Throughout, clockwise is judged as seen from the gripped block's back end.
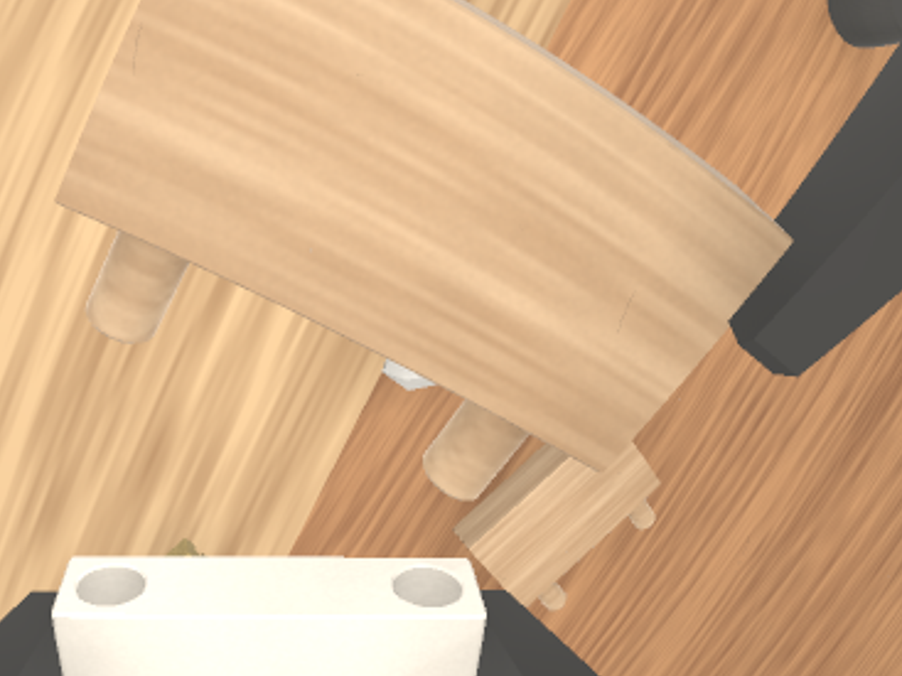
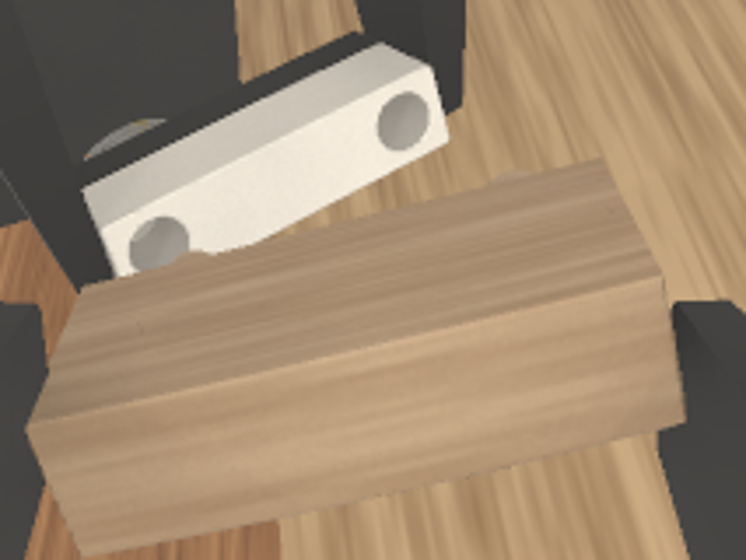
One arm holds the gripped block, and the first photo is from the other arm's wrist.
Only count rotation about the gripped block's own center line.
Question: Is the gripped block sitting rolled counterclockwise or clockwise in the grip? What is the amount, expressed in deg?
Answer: 15 degrees counterclockwise
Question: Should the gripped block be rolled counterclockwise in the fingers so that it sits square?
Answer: No
